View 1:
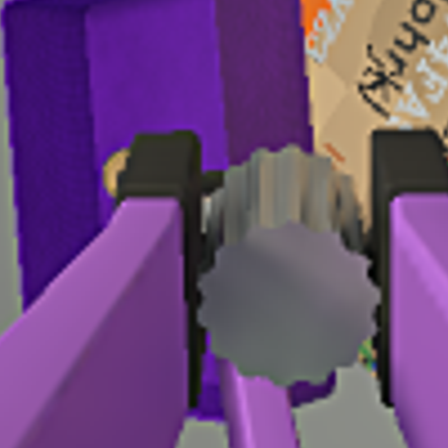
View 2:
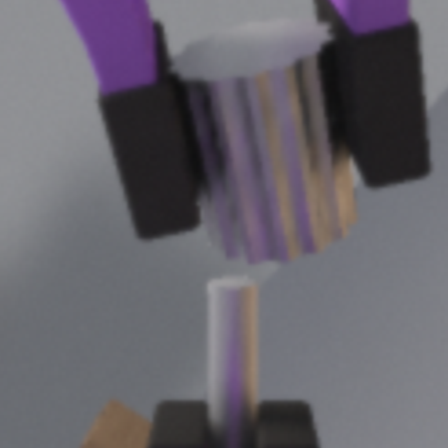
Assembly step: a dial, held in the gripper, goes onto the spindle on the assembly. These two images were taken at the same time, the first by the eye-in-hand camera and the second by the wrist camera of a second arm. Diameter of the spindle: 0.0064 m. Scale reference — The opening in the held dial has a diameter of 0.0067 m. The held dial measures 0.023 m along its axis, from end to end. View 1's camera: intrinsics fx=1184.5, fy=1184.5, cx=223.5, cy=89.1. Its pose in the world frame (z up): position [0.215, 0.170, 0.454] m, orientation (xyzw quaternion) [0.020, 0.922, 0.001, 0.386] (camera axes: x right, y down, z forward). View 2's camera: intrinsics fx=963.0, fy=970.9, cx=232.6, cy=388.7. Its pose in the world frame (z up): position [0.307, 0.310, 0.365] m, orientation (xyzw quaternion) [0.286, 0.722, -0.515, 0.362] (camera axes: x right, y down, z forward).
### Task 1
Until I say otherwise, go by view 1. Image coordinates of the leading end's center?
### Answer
(286, 219)

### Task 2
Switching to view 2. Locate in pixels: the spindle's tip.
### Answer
(233, 282)

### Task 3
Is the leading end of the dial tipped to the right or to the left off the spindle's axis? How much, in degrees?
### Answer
right, 11 degrees

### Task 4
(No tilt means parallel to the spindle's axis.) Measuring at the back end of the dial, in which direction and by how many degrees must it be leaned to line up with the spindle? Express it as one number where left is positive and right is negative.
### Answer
-11°

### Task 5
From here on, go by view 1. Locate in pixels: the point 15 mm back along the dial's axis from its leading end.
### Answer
(287, 272)

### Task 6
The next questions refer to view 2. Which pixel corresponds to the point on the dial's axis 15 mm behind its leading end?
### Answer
(261, 114)

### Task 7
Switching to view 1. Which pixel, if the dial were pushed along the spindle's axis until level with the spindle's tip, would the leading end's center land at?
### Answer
(274, 214)

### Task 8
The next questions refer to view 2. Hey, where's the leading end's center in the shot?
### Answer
(282, 224)

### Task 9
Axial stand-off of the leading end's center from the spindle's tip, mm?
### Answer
7.1 mm

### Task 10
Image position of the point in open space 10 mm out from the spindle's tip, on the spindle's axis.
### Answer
(233, 204)

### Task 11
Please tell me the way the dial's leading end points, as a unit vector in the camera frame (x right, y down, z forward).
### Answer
[0.20, 0.79, 0.58]

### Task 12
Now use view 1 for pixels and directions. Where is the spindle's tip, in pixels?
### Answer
(225, 231)

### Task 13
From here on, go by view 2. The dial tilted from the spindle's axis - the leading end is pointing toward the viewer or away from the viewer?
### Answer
away

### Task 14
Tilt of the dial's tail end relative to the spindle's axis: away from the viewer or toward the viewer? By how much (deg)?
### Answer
toward, 19 degrees

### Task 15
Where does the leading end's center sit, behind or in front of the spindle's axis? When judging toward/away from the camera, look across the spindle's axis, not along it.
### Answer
behind

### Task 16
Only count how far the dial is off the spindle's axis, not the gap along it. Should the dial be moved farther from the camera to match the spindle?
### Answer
No

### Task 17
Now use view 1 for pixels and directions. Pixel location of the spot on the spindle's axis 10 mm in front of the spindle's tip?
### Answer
(239, 239)

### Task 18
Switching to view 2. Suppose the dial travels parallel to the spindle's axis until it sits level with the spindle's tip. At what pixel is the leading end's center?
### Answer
(281, 279)

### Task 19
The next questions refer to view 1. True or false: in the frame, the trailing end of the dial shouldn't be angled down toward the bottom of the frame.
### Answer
True

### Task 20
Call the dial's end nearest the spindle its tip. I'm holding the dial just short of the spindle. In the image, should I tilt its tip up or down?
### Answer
Down
